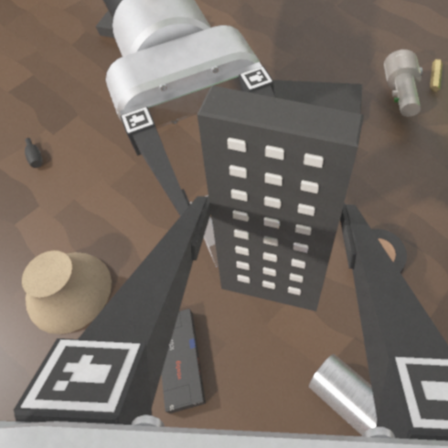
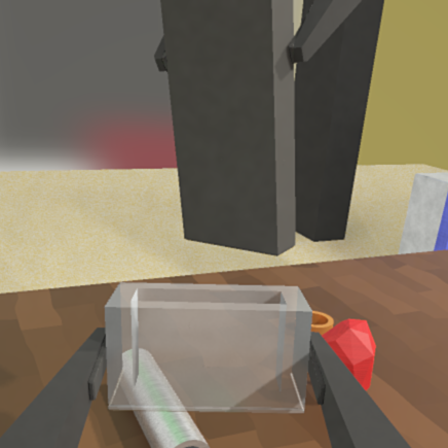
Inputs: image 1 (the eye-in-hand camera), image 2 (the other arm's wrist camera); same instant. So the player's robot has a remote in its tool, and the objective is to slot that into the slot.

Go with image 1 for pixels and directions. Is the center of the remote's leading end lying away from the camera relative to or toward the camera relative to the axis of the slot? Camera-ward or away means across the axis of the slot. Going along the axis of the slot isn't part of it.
Toward
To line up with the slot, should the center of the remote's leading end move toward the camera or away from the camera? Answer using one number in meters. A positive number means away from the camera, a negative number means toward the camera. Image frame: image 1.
+0.048
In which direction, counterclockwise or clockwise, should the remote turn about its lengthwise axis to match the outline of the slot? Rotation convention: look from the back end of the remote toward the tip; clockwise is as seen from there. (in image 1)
Counterclockwise
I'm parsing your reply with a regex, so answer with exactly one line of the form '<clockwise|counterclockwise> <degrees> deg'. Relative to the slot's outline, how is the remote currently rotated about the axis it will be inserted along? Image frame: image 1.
clockwise 38 deg
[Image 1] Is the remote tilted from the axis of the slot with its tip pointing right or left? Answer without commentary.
Left
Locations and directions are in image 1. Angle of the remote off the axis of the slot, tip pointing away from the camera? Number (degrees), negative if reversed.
-9
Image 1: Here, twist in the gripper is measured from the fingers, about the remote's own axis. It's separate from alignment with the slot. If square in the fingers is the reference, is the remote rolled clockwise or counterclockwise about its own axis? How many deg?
Clockwise, 11°
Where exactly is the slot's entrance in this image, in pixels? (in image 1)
(252, 202)
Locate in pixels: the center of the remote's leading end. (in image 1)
(271, 288)
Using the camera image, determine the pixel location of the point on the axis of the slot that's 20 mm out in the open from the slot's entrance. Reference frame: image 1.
(250, 183)
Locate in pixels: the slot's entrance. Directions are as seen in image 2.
(209, 295)
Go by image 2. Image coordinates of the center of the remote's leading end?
(237, 243)
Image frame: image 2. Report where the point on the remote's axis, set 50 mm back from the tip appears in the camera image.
(229, 103)
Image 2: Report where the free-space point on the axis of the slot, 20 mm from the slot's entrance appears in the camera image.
(210, 229)
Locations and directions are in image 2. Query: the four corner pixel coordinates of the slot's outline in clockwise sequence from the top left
(137, 288), (280, 291), (286, 304), (130, 300)
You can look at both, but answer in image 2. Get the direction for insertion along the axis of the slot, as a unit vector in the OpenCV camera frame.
[-0.02, 0.95, 0.30]
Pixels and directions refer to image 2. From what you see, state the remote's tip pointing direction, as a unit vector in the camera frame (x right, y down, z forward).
[0.07, 0.90, 0.42]
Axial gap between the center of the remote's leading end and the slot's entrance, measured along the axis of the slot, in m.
0.007 m
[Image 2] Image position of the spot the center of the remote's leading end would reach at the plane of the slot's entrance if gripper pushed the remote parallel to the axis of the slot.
(237, 262)
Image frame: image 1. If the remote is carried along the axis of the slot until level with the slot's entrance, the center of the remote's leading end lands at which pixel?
(271, 292)
